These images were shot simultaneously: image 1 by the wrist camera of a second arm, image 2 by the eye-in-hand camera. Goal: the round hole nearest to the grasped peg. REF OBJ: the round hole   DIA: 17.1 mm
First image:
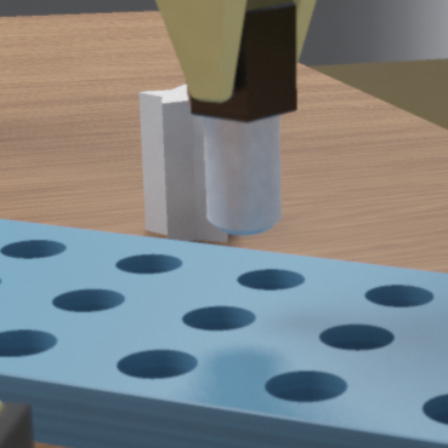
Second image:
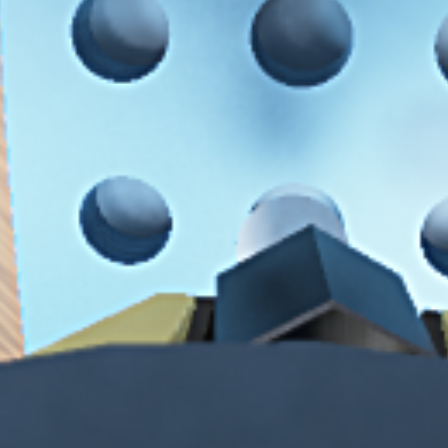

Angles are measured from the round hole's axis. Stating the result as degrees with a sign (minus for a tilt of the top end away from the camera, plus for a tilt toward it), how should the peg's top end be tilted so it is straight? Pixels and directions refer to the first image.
-7.5°
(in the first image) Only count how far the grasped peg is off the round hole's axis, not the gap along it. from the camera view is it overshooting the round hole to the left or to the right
to the right
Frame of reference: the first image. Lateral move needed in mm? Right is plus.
-6.3 mm
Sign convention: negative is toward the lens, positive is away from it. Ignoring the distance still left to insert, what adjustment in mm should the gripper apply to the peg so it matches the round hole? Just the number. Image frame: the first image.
3.3
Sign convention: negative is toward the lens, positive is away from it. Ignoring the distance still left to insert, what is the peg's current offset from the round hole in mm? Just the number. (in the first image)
-3.3
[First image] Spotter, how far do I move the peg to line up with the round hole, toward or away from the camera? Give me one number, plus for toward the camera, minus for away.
-3.3 mm
